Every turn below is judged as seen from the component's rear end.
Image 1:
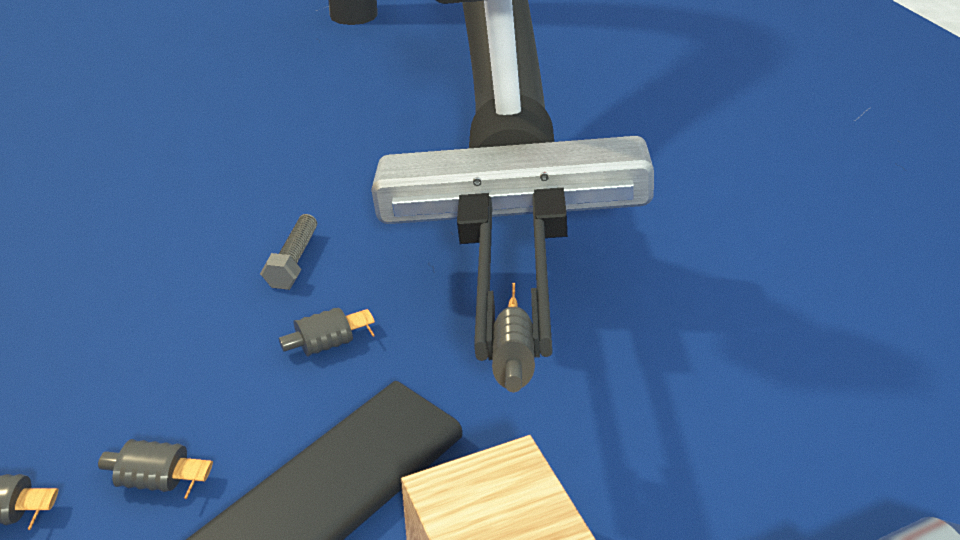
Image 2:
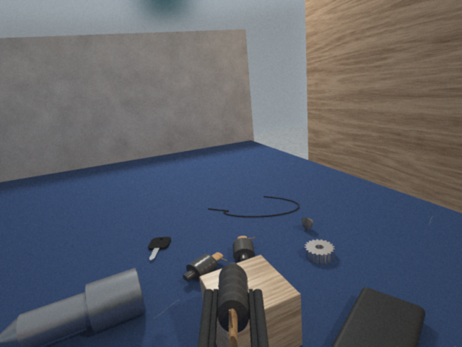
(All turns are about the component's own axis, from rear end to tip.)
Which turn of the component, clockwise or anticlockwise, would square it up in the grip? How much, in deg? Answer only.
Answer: 6° clockwise

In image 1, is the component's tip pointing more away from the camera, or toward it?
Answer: Toward

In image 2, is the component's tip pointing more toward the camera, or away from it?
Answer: Away
